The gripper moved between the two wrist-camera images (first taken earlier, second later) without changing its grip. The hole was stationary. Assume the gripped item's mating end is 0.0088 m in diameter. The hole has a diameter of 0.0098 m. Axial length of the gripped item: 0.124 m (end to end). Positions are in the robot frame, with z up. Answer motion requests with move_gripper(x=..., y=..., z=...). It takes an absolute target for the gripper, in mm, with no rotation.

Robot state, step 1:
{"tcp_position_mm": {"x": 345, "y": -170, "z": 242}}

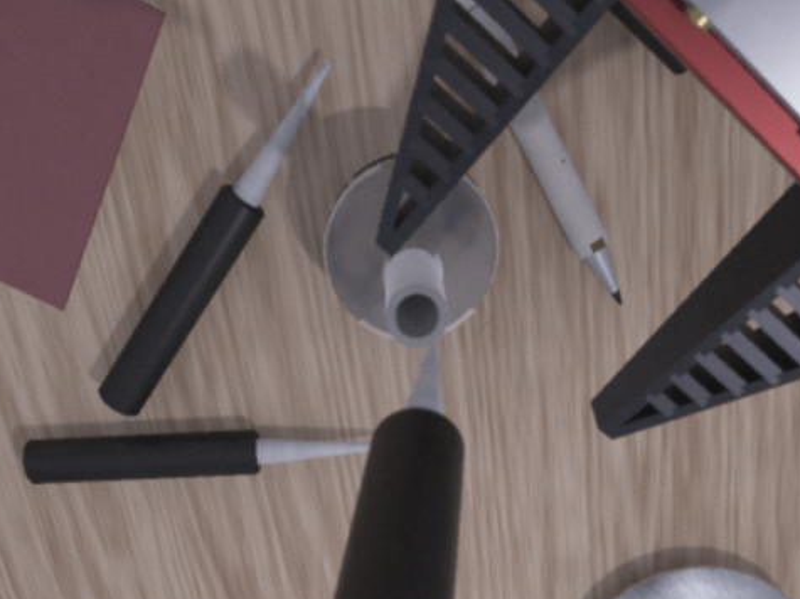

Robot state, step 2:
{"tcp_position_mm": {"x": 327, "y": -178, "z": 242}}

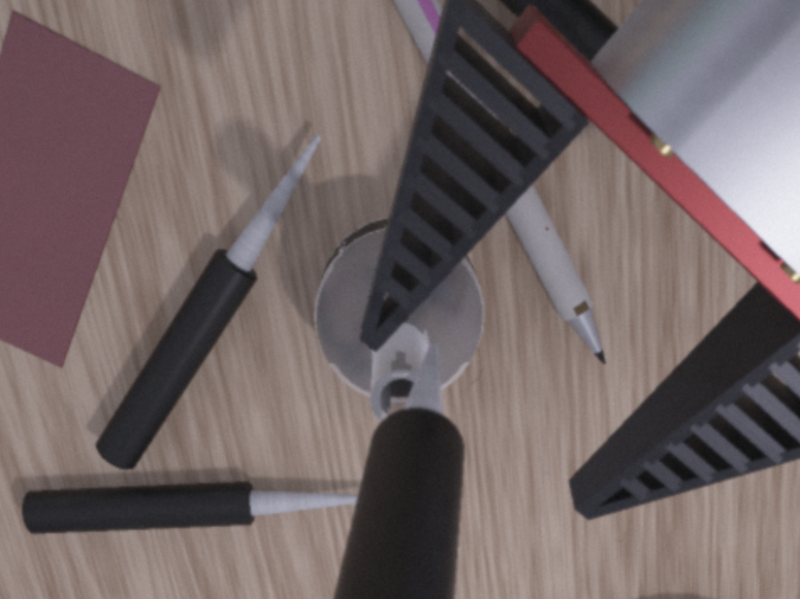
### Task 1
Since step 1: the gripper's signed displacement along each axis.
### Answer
{"x": -18, "y": -8, "z": 0}
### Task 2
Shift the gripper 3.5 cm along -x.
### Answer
move_gripper(x=292, y=-178, z=242)
